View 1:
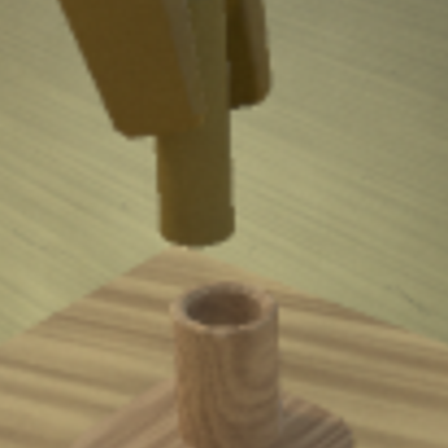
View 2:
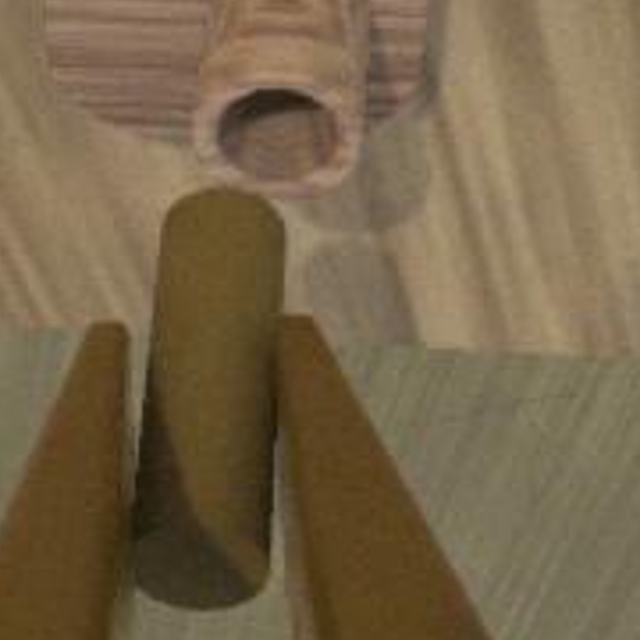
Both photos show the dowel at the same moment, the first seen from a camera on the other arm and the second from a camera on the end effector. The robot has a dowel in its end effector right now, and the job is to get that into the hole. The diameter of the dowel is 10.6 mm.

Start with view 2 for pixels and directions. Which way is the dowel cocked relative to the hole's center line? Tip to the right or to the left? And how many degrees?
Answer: 1.1 degrees left
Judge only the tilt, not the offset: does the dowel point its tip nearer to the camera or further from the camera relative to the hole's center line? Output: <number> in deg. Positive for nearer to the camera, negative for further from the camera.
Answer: -0.7
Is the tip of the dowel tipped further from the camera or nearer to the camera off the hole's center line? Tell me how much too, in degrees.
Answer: 0.7 degrees further
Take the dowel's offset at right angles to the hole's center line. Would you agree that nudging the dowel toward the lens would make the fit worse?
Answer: Yes
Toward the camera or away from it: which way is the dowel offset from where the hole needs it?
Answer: Toward
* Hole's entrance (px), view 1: (224, 305)
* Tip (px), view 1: (197, 230)
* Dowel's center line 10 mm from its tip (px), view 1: (193, 163)
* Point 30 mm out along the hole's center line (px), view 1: (214, 109)
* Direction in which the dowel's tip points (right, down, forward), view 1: [0.07, 0.97, 0.22]
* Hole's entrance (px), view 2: (276, 142)
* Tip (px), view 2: (223, 233)
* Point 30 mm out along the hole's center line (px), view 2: (255, 398)
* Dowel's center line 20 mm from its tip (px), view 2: (210, 411)
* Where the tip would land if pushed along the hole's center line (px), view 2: (234, 131)
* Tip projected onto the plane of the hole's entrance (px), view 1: (201, 313)
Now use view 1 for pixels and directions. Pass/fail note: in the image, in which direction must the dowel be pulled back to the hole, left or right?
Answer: Right
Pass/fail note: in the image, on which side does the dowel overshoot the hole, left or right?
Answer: Left
